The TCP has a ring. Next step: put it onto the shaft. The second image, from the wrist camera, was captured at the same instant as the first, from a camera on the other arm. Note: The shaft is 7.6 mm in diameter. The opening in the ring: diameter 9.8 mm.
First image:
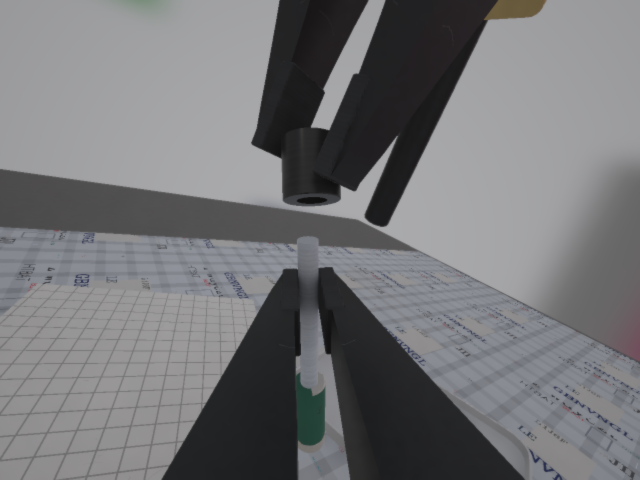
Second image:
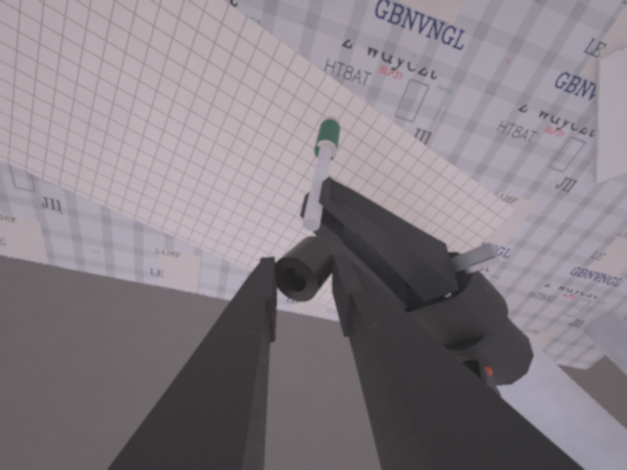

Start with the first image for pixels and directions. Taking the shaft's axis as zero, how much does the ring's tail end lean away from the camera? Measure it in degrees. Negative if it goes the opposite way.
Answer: 26.5

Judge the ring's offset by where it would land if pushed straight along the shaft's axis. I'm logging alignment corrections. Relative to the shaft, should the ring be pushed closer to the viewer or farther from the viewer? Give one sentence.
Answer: It should be pushed farther from the viewer.

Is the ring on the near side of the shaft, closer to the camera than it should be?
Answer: Yes

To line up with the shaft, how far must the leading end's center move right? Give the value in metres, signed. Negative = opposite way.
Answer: -0.0014

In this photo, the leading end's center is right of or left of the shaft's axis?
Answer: Right
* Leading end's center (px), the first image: (311, 200)
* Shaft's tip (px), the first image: (307, 240)
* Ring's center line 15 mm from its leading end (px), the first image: (310, 154)
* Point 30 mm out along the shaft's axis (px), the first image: (306, 151)
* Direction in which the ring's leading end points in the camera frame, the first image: [0.04, 1.00, -0.09]
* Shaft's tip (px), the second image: (311, 224)
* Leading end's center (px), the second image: (317, 256)
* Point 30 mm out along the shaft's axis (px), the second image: (300, 279)
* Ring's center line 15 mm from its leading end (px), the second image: (300, 273)
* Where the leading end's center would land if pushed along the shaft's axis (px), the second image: (321, 230)
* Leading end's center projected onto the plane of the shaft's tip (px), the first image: (312, 245)

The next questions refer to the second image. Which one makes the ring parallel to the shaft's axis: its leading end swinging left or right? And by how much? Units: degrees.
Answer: Left, 20.8 deg

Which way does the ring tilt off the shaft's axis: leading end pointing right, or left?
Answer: Right
